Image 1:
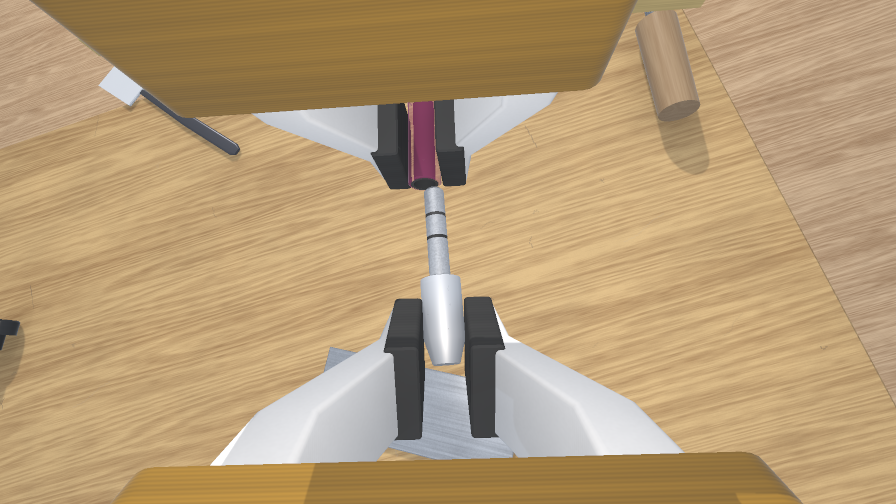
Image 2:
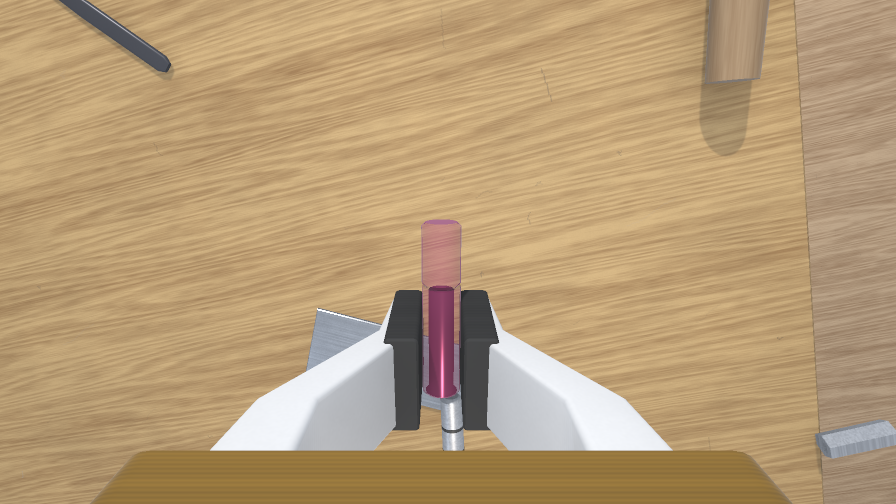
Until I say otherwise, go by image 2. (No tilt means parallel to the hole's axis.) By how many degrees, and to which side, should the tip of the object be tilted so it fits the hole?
3° to the right
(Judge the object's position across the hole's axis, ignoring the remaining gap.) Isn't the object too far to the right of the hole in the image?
Yes
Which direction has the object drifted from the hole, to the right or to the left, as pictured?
It has drifted to the right.
